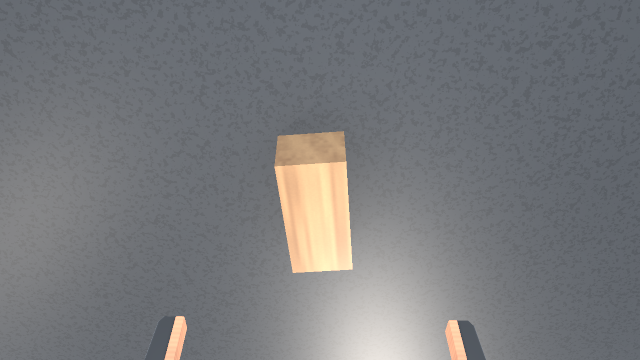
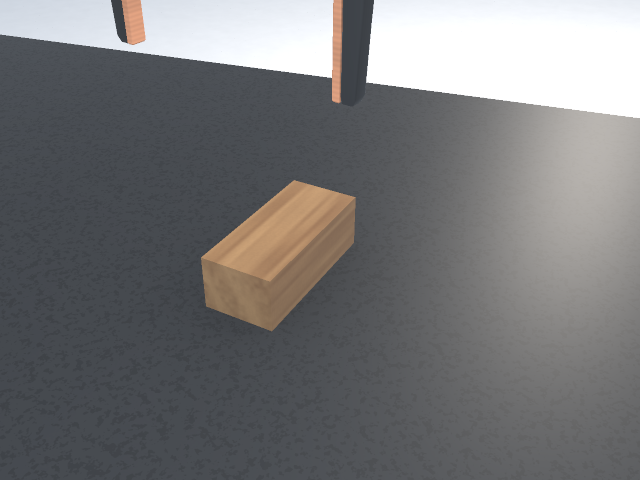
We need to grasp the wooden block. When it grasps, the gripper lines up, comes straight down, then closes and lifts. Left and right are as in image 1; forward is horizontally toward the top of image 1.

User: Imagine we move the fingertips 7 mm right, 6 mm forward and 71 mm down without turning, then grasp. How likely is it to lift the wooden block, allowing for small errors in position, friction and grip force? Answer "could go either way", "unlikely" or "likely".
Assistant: could go either way
